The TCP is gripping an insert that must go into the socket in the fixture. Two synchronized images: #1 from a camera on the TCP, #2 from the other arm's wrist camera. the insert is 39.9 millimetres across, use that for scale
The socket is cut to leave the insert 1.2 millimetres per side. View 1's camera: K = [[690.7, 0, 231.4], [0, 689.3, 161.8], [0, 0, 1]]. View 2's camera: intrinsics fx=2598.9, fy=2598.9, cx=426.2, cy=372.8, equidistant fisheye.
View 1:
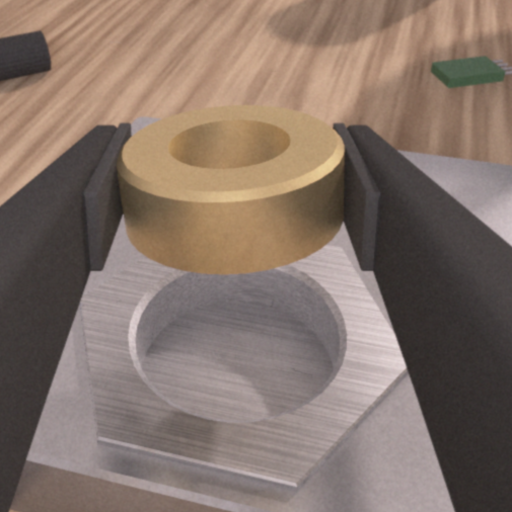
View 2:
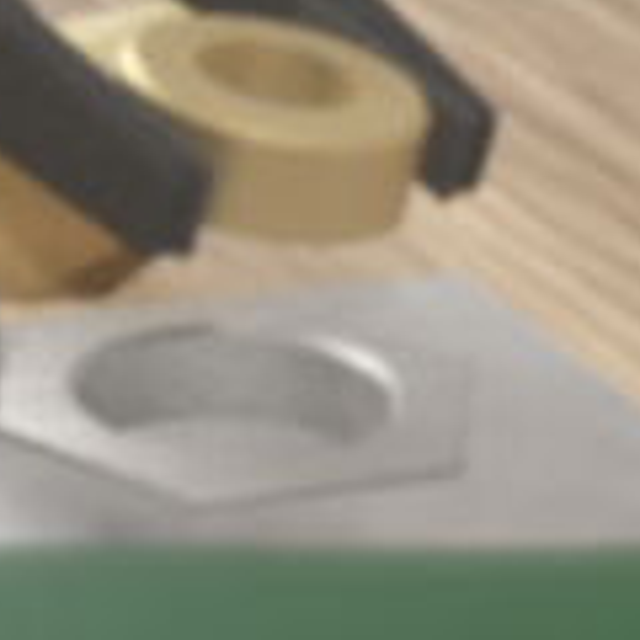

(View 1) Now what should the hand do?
Tilt the insert's top 4° to the right and 9° toward the viewer, pivoting on its lower end. Shift the insert 1 mm toward the viewer. Then guide it straight in.
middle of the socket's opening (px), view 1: [237, 327]
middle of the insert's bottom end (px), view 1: [234, 212]
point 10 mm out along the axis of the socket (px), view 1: [237, 293]
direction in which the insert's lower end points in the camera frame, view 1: [0.06, 0.91, 0.42]
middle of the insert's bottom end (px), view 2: [255, 175]
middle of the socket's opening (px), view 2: [234, 386]
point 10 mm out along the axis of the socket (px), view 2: [238, 315]
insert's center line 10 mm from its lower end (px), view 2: [271, 104]
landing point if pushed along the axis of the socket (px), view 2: [244, 387]
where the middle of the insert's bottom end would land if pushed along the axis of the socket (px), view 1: [234, 324]
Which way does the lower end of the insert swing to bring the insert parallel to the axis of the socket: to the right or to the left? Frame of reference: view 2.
right
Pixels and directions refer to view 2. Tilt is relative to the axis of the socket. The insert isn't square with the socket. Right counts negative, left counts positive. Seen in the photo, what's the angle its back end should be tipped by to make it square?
9°
